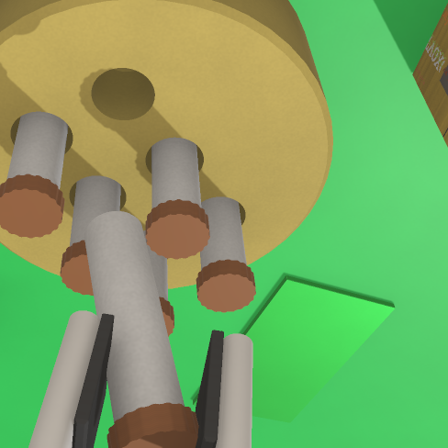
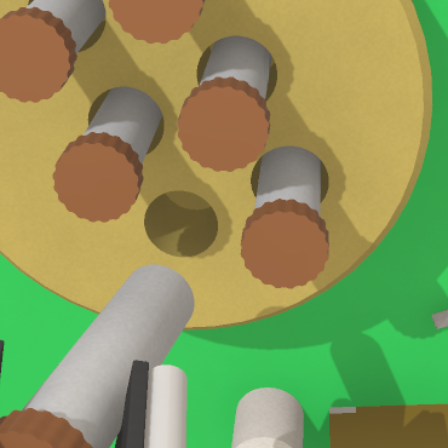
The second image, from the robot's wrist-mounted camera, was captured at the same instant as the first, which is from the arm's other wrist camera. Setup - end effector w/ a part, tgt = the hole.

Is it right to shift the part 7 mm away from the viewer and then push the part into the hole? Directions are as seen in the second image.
Not yet. Tilt the part's tail end 10.4° to the right, pivoting on its leading end. Then make that move, and slide it straight in.
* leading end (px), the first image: [112, 229]
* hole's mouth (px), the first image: [123, 94]
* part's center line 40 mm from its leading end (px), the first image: [145, 391]
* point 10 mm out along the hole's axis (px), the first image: [122, 118]
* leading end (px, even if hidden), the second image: [161, 295]
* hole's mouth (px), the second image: [180, 224]
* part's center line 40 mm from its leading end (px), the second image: [65, 429]
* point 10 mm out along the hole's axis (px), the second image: [174, 247]
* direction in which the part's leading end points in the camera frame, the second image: [0.32, -0.34, 0.89]
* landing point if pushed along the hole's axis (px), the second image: [190, 194]
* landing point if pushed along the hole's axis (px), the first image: [118, 118]
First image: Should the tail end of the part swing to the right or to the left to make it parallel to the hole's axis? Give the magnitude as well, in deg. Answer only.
left, 10.3°
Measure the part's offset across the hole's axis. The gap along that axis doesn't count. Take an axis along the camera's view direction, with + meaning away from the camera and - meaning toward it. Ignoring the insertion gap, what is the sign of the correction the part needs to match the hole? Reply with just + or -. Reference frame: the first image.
-
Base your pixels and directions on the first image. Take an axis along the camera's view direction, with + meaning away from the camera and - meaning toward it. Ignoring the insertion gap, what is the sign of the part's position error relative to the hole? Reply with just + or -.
+
